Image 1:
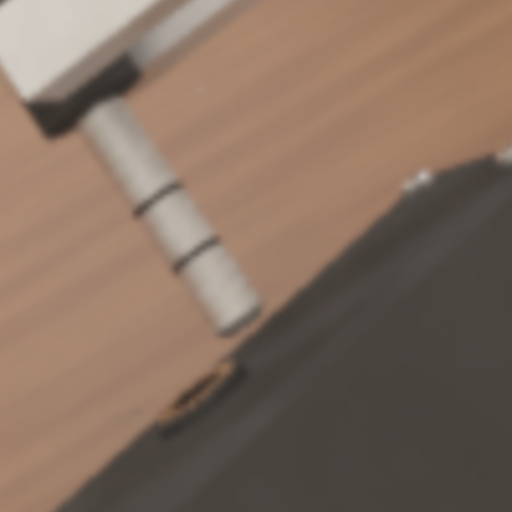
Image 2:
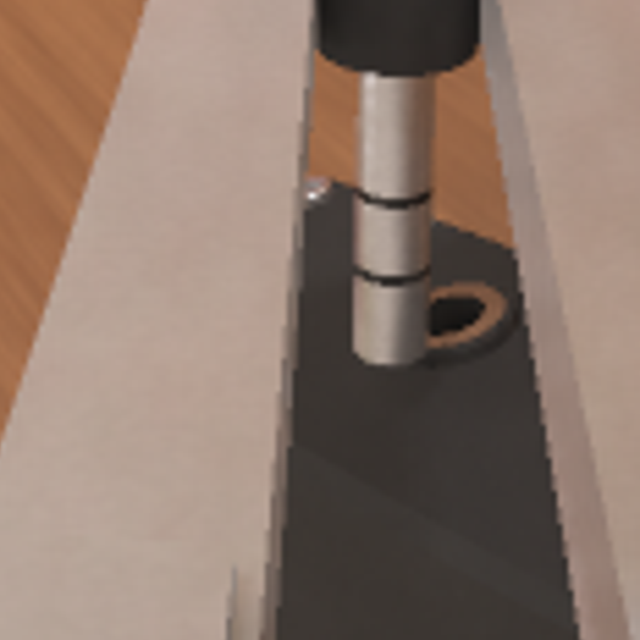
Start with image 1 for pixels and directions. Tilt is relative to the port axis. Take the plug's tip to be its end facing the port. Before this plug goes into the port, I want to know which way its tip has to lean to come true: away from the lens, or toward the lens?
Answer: Away from the lens
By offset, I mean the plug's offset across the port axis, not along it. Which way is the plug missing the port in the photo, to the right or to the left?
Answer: It's missing it to the right.
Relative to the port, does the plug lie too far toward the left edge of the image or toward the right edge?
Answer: It lies too far toward the right edge.
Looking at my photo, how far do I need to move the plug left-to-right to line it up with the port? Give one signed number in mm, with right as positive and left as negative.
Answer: -8.6 mm
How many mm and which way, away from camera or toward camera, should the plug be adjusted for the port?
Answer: 7.5 mm away from the camera.
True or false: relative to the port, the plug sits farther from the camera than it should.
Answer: False
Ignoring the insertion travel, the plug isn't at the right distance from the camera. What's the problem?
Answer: It's too close to the camera.
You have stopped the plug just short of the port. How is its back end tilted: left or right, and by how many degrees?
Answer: Right, 2.8°
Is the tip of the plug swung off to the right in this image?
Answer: No.
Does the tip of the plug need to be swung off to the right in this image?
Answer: Yes.
